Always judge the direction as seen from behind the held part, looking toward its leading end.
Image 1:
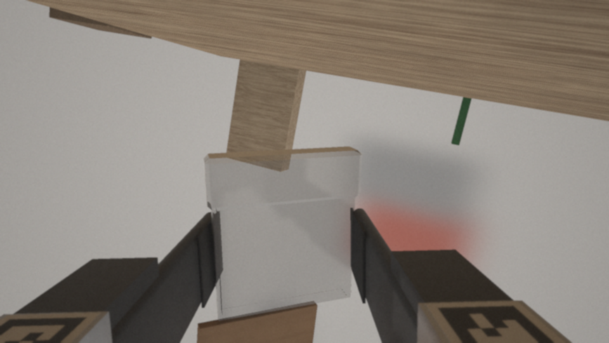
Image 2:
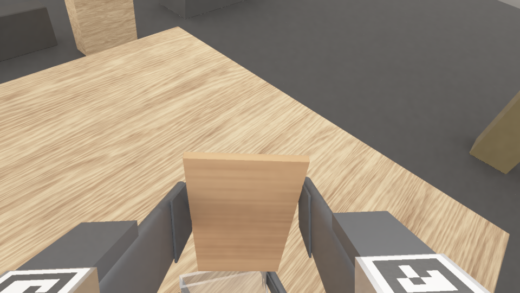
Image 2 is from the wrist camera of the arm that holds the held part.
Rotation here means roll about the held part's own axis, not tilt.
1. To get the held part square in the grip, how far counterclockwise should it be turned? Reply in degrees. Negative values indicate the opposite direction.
0

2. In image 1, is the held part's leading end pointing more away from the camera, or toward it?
Toward
